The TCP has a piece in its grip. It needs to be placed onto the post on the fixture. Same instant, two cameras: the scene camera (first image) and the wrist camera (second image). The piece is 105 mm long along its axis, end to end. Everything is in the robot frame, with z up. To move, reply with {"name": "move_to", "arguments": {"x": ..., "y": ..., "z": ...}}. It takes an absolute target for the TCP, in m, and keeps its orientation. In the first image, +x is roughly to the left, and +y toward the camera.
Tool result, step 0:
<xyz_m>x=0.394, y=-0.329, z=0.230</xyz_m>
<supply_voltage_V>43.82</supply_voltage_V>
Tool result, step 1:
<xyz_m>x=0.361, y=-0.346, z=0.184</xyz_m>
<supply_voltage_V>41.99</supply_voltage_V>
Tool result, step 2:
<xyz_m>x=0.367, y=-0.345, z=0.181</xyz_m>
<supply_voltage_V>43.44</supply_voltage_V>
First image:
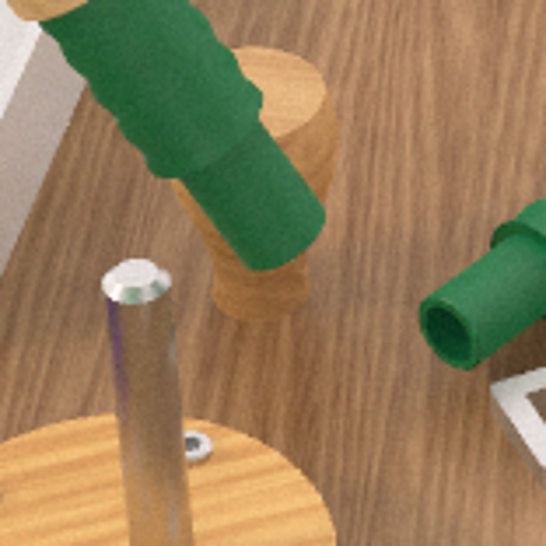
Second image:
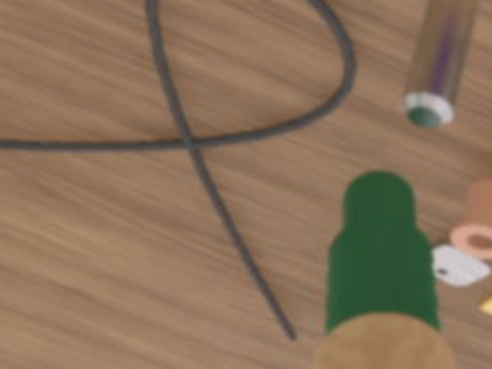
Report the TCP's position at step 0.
x=0.394, y=-0.329, z=0.230

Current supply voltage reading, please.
43.44 V

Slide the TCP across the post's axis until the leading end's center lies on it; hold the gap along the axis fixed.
{"name": "move_to", "arguments": {"x": 0.388, "y": -0.344, "z": 0.181}}
